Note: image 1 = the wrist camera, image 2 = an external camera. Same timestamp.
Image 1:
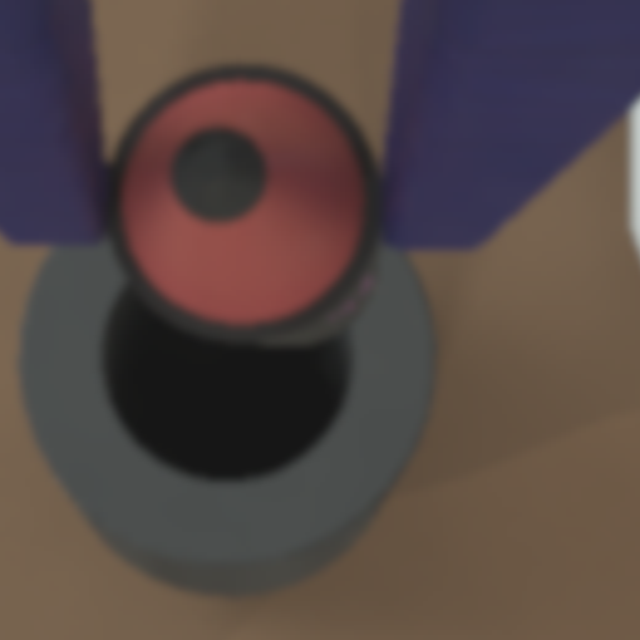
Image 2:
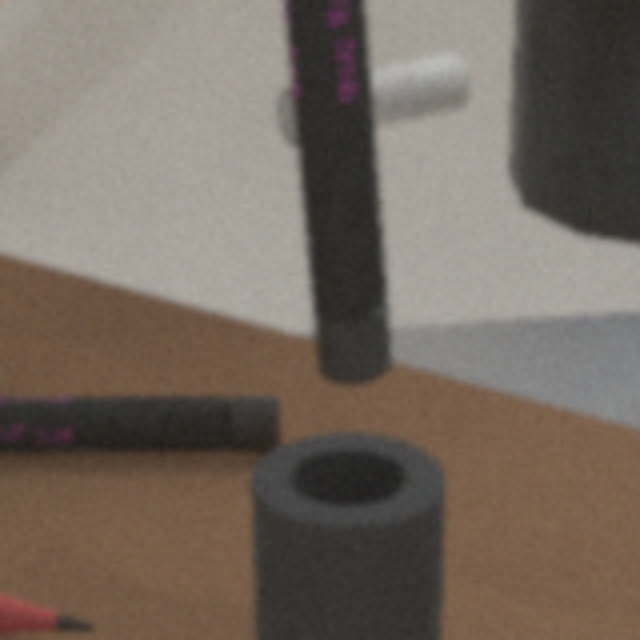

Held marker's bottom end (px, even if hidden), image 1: [294, 260]
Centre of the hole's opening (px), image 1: [227, 356]
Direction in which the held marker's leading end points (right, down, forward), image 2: [0.11, 0.86, 0.50]
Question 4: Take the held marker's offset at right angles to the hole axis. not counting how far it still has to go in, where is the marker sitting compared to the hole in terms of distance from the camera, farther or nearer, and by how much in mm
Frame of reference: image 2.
nearer, 5.8 mm
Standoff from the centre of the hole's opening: 2.01 cm
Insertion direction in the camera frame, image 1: [0.03, 0.15, 0.99]
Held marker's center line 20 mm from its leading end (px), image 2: [344, 239]
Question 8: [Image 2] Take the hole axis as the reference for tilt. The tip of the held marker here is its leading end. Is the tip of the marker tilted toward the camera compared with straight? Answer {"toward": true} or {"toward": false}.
{"toward": true}
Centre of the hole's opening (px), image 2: [348, 477]
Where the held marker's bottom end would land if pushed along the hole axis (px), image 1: [289, 301]
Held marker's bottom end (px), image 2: [356, 373]
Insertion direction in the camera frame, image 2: [0.03, 0.81, 0.58]
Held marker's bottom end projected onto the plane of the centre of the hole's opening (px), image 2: [356, 495]
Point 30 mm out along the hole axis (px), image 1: [225, 299]
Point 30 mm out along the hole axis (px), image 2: [348, 293]
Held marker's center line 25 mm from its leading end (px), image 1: [283, 247]
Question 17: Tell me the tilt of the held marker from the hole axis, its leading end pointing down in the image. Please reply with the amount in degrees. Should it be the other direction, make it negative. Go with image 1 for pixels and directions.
-7
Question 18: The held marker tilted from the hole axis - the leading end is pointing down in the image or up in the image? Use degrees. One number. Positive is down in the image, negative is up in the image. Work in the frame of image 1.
-7
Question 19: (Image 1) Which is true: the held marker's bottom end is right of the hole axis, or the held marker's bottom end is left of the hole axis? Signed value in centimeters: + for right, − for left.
0.45
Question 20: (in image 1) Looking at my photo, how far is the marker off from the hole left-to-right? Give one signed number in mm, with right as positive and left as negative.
+4.5 mm
